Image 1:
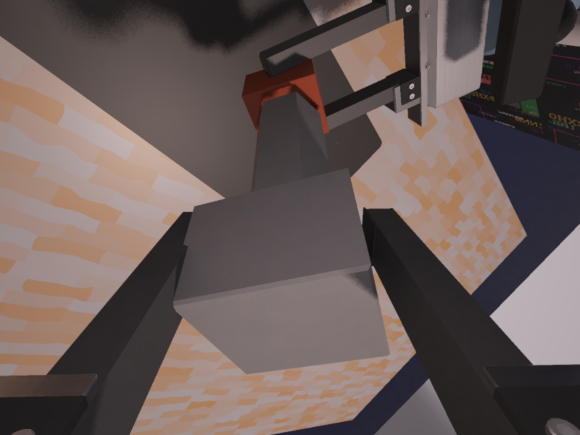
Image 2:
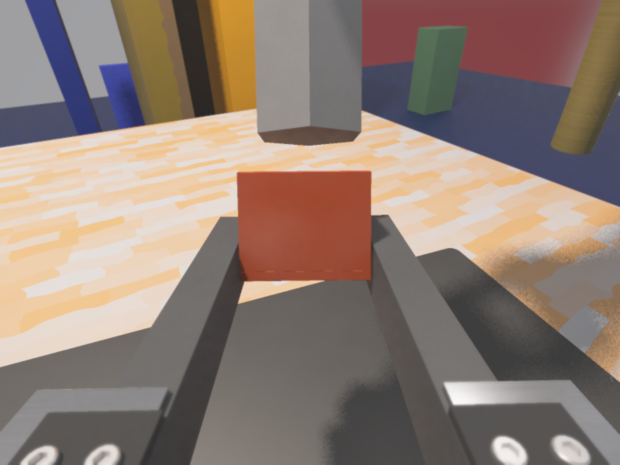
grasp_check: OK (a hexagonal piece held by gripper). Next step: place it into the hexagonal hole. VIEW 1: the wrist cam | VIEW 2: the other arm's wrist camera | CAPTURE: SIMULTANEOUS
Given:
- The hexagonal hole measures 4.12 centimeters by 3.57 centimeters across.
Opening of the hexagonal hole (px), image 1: (287, 115)
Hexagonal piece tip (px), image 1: (288, 122)
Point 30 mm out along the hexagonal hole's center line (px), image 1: (287, 139)
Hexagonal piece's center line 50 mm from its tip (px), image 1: (289, 171)
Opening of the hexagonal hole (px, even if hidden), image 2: (304, 175)
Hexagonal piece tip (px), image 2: (309, 137)
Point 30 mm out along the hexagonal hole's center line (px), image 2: (303, 93)
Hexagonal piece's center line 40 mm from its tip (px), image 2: (307, 22)
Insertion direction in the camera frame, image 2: [0.01, 1.00, 0.10]
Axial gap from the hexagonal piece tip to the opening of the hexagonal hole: 1.39 cm
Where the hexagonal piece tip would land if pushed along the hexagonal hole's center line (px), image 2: (309, 175)
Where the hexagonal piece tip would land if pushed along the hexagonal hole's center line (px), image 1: (288, 112)
